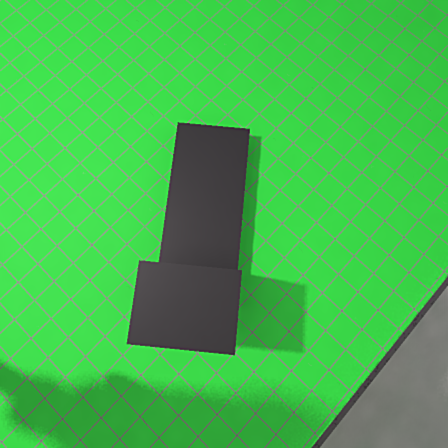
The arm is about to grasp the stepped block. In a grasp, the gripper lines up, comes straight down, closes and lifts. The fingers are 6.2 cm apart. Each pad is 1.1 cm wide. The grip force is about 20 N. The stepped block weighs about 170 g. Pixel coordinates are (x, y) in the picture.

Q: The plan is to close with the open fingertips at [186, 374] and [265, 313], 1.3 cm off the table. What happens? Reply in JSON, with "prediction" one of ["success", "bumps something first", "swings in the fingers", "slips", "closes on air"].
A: {"prediction": "slips"}
